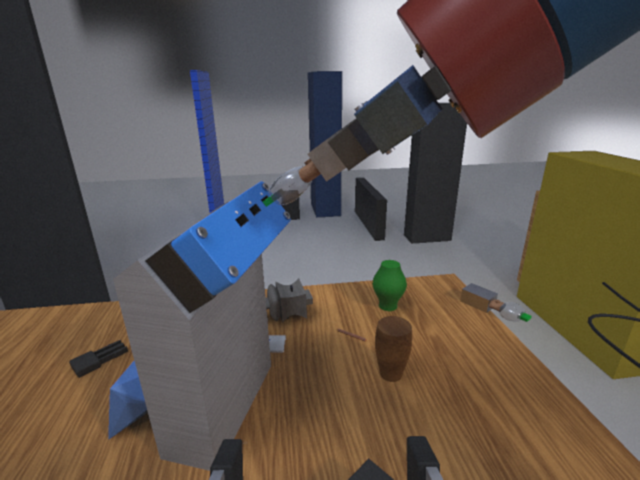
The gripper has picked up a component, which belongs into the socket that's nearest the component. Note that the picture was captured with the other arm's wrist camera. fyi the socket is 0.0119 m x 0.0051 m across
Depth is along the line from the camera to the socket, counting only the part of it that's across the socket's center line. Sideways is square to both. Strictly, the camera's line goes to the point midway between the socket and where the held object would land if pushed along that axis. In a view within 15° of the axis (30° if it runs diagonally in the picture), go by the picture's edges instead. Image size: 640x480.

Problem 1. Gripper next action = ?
It's lined up and straight, so guide it straight in.
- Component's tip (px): (267, 202)
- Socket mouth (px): (242, 220)
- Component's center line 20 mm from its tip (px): (292, 184)
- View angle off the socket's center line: 58°
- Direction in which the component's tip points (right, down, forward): [-0.78, 0.47, 0.41]
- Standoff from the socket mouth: 21.7 mm
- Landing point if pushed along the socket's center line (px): (242, 220)
